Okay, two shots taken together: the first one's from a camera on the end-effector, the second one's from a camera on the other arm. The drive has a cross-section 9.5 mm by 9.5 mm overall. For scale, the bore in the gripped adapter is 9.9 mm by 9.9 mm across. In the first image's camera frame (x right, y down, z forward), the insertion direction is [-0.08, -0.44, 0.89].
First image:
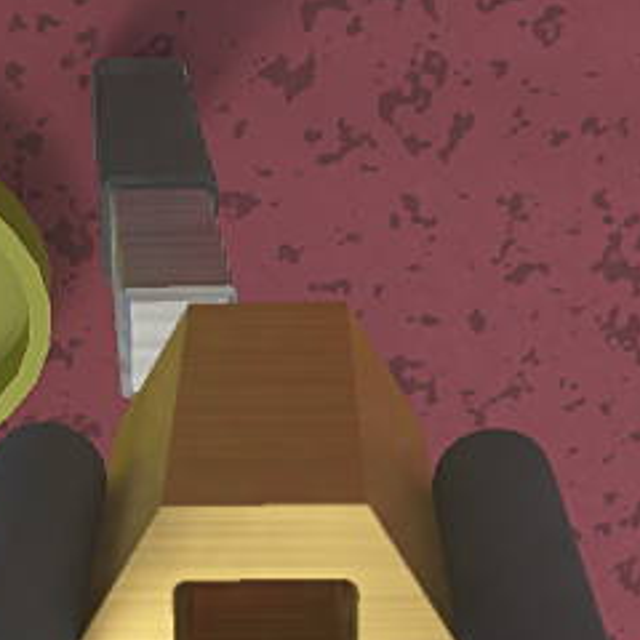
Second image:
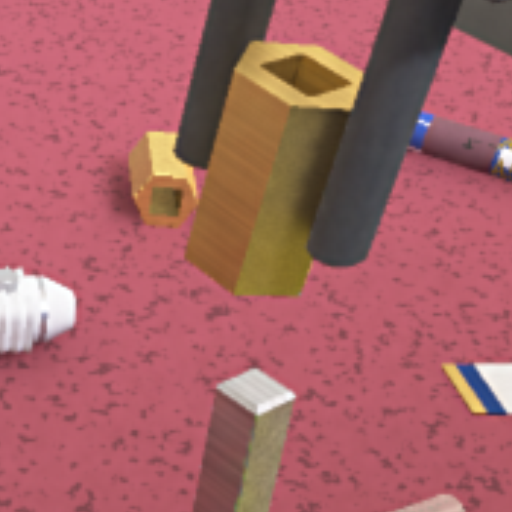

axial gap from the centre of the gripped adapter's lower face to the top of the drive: 21 mm
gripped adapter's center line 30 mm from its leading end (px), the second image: (302,85)
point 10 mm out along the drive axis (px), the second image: (268,334)
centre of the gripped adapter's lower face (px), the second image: (248,261)
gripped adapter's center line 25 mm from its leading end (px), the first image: (267,599)
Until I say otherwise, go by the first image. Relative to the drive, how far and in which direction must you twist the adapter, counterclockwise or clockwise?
Twist it 1.5° clockwise.
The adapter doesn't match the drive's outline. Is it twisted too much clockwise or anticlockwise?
anticlockwise
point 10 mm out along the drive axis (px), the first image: (187,393)
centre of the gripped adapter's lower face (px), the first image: (269,426)
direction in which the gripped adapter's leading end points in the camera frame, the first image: [0.03, -0.44, 0.90]
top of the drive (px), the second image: (256,386)
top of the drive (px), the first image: (179,346)
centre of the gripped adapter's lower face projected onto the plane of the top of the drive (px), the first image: (242,322)
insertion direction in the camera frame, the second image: [-0.10, 0.81, 0.58]
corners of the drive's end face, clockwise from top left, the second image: (222,382), (255,367), (291,391), (257,406)
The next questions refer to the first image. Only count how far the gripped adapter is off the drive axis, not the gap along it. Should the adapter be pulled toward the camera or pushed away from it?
pushed
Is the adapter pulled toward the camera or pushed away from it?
pulled
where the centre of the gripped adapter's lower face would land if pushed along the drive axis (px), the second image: (226,375)
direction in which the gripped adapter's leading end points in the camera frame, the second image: [-0.18, 0.75, 0.63]
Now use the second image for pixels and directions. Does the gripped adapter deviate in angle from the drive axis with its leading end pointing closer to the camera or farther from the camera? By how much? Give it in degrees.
farther, 3.6 degrees
